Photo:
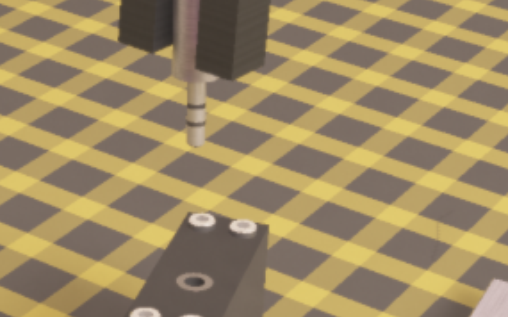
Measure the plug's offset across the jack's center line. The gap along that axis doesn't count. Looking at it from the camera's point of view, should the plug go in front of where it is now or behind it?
behind
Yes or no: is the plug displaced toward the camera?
Yes
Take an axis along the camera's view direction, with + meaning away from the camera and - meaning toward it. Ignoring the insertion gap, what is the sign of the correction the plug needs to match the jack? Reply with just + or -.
+
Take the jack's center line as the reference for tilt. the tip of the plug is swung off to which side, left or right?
right
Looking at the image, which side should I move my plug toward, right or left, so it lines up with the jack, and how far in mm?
Right, 1.2 mm
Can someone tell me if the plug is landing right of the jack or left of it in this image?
It's landing left of it.
